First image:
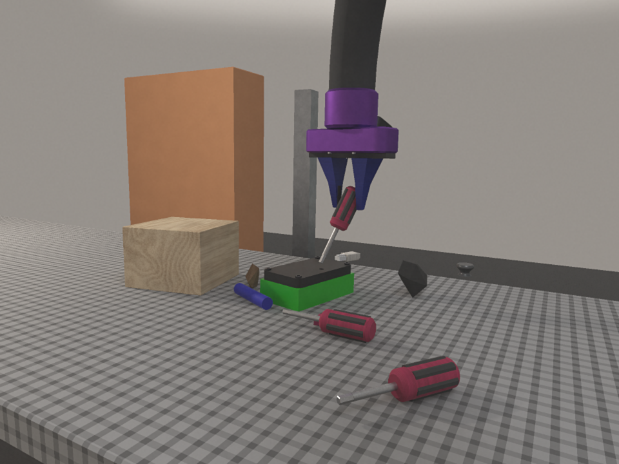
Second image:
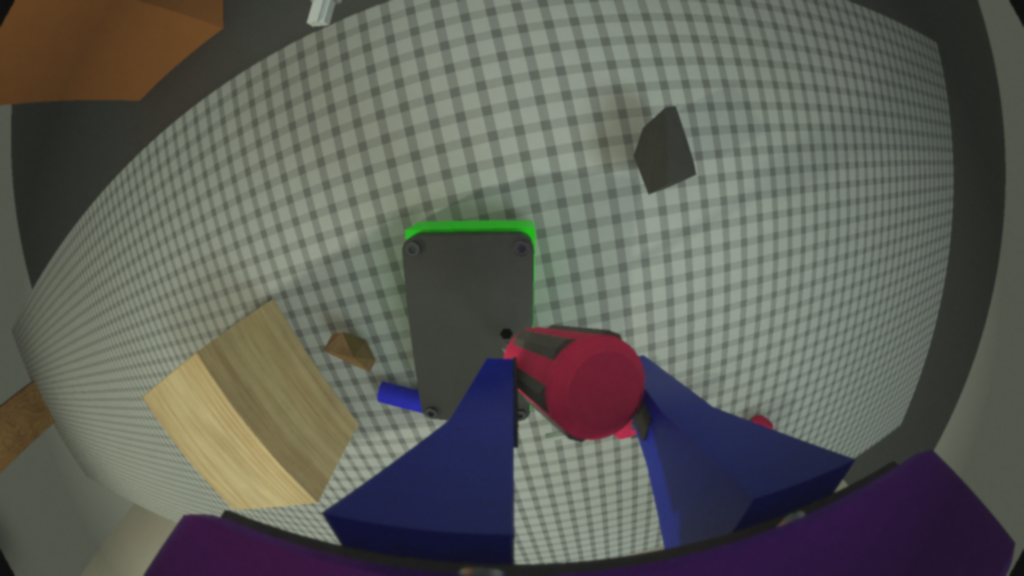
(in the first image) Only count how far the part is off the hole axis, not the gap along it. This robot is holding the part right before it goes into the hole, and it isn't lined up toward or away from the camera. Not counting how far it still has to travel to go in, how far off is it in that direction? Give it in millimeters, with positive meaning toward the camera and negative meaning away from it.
+2.4 mm
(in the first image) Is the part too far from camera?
No
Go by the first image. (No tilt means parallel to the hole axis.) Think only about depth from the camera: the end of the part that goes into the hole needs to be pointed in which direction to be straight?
Away from the camera
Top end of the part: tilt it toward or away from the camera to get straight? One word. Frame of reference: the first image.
toward
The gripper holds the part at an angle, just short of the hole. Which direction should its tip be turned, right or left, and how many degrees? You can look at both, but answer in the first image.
Right, 24 degrees
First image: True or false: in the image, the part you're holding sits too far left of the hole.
True
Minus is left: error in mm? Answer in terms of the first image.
-1.4 mm
